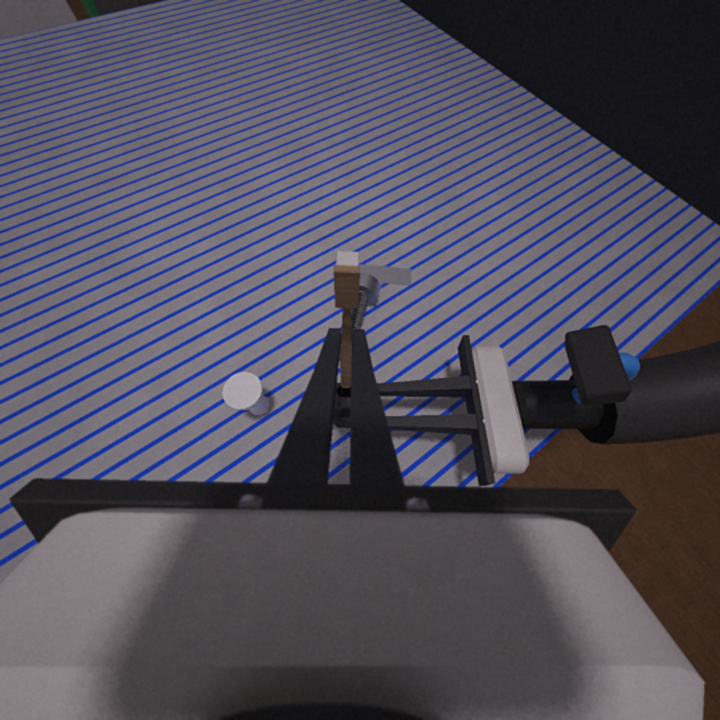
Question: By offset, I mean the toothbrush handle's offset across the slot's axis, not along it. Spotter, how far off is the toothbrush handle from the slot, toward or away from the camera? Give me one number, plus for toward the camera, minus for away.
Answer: -2.1 mm
